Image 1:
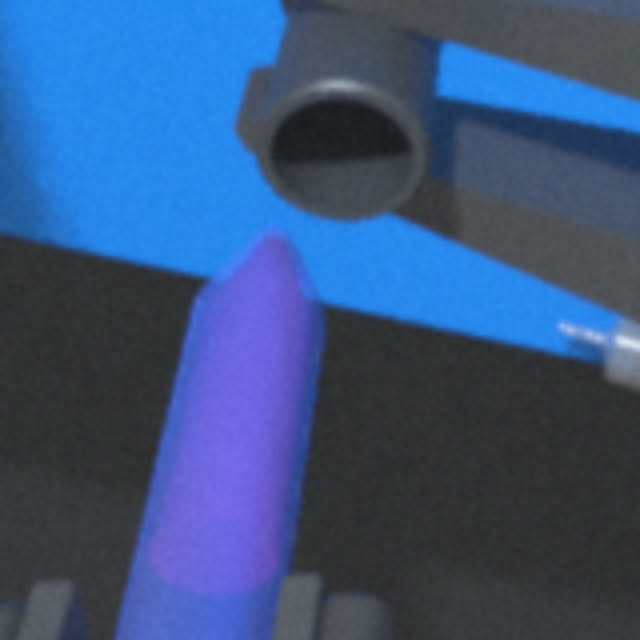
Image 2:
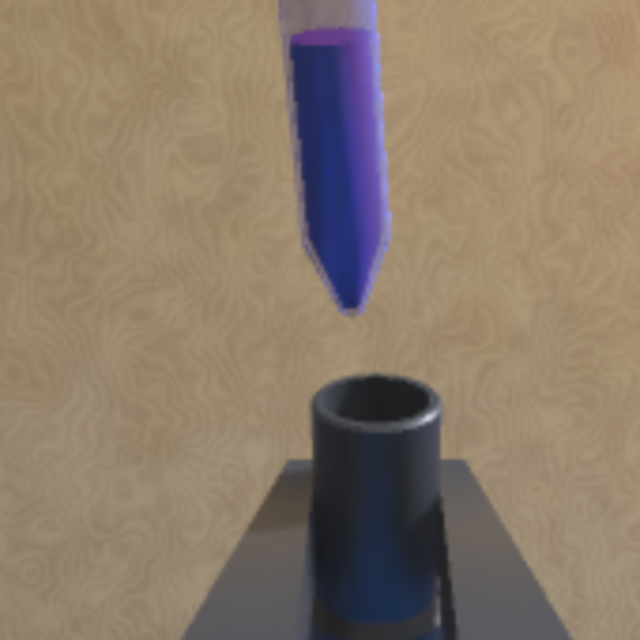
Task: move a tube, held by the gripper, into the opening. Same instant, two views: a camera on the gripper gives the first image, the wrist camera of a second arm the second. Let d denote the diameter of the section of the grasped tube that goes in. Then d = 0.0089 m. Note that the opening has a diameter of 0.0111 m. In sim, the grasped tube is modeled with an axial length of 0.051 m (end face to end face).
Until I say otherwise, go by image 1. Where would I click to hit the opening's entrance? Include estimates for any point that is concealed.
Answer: (342, 156)
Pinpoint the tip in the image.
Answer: (275, 237)
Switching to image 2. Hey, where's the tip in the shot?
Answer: (351, 312)
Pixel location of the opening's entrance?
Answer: (376, 399)
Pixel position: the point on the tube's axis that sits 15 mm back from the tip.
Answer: (340, 171)
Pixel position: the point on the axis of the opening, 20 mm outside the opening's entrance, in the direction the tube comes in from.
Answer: (376, 212)
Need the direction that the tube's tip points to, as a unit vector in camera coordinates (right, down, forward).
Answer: [0.06, 0.88, 0.46]
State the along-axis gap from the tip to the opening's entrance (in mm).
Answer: 8
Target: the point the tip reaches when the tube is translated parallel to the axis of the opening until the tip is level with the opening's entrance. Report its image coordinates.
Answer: (352, 384)
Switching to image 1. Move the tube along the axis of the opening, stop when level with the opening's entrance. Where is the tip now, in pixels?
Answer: (289, 171)
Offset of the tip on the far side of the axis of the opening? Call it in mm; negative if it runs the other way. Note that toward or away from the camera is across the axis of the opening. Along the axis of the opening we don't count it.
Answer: 2
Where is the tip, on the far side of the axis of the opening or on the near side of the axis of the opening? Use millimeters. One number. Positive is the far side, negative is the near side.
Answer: 2
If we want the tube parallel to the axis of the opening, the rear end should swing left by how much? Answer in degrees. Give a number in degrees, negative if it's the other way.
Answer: 1
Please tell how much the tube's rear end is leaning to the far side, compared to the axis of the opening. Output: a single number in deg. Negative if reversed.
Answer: 4
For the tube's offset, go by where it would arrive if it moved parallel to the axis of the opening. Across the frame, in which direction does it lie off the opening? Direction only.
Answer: left
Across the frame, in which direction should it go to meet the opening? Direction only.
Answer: right
